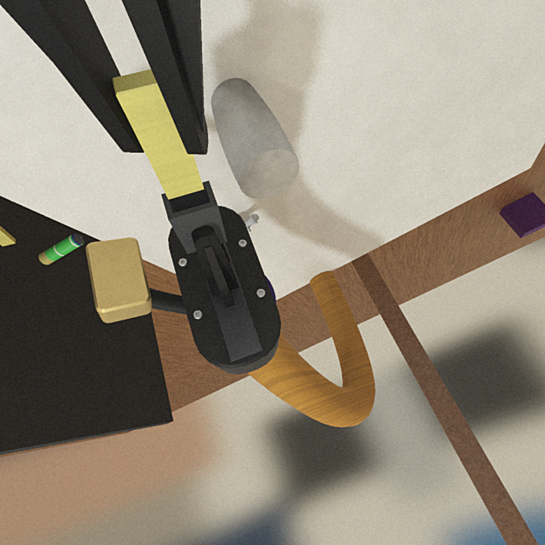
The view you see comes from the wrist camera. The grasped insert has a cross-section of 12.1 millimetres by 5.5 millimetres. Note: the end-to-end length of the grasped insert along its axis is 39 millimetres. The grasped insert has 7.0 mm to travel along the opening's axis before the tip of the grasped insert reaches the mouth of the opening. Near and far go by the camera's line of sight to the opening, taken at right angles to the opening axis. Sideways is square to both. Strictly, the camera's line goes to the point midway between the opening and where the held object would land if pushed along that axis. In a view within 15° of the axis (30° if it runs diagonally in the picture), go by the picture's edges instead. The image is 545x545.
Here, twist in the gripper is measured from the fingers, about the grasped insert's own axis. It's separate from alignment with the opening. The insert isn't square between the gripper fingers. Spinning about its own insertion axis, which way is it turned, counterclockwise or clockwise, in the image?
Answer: counterclockwise
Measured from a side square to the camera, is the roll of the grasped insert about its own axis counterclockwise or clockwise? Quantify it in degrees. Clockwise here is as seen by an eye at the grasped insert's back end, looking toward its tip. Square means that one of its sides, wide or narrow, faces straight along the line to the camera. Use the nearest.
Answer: Clockwise, 3°
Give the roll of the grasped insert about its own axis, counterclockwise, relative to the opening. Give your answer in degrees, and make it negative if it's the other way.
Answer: 0
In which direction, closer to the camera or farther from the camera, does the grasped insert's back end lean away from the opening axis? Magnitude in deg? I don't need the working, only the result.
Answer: 0°
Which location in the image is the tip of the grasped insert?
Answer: [184, 188]
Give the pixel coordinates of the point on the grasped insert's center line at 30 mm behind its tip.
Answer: [154, 114]
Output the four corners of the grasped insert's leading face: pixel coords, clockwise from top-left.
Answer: [165, 187], [199, 177], [204, 189], [168, 200]
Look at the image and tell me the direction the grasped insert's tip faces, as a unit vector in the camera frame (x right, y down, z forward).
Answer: [-0.01, 0.37, 0.93]
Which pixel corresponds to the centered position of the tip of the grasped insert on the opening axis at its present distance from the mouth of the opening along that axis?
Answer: [184, 187]
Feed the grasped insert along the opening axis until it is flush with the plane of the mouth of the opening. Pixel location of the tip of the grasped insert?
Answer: [189, 200]
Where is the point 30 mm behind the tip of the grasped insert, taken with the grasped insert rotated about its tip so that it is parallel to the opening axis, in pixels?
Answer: [154, 114]
